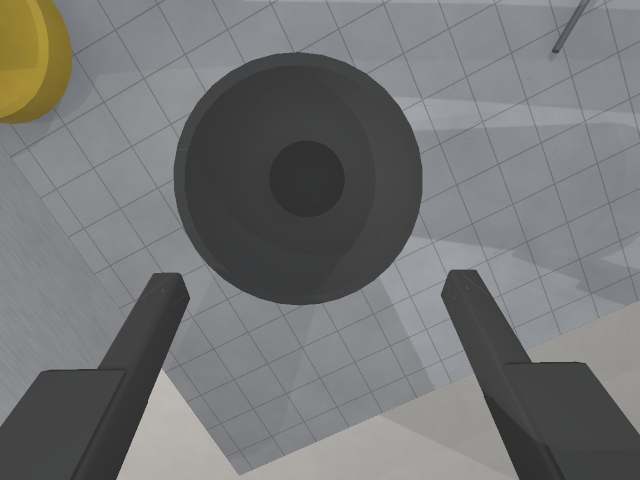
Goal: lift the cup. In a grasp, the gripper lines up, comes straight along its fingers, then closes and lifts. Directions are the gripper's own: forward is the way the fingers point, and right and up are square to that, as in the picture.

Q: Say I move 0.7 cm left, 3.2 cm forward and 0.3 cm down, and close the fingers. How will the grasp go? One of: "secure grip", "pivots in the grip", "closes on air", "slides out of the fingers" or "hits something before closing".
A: secure grip
